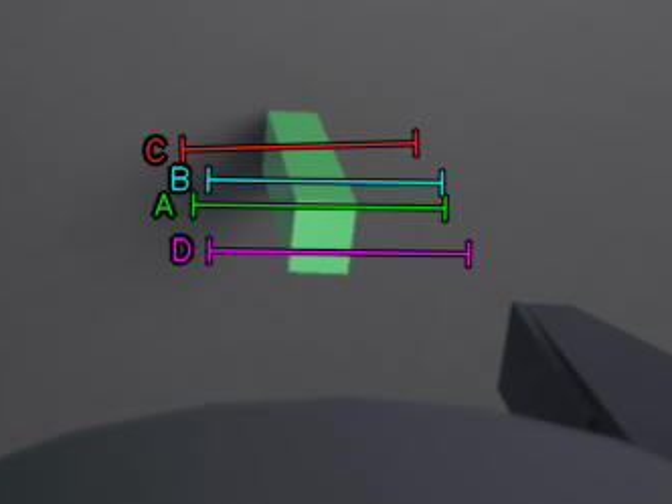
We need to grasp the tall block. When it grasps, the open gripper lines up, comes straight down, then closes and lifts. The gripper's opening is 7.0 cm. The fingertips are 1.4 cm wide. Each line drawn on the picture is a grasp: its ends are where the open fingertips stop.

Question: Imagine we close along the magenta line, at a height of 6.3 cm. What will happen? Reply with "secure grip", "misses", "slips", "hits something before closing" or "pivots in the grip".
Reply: misses
